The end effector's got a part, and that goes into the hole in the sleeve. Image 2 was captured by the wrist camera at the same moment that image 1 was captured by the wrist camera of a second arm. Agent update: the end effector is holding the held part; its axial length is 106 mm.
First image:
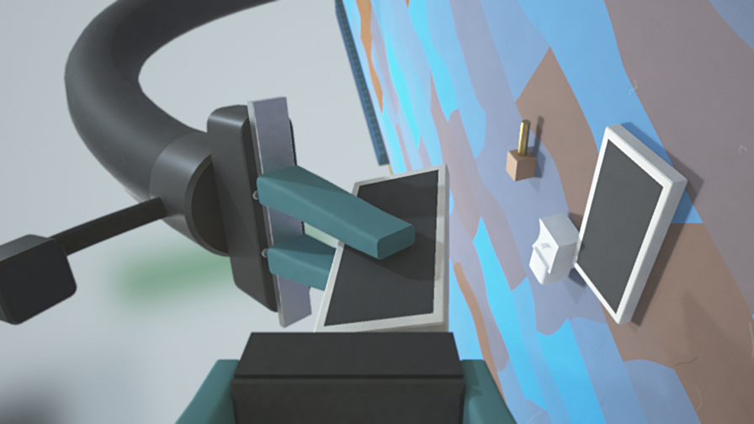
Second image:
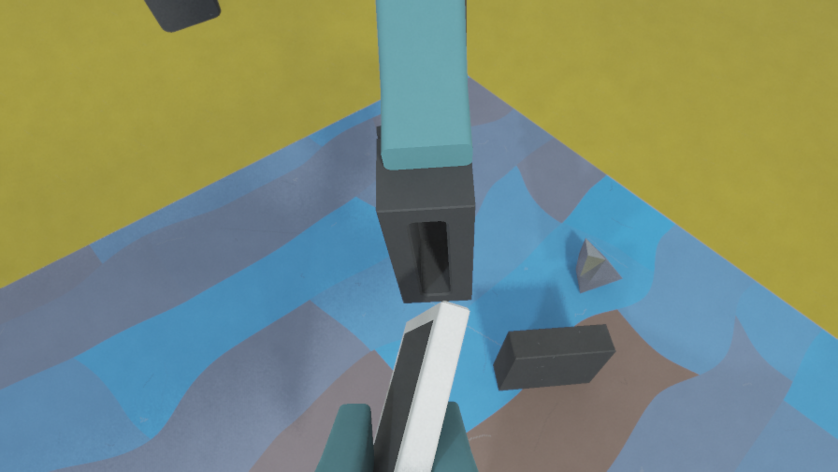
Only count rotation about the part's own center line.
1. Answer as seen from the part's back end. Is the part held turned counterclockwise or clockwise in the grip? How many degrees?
Clockwise, 13 degrees

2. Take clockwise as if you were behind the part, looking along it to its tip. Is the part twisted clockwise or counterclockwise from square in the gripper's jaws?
Clockwise

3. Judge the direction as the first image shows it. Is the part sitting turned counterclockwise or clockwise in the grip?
Counterclockwise
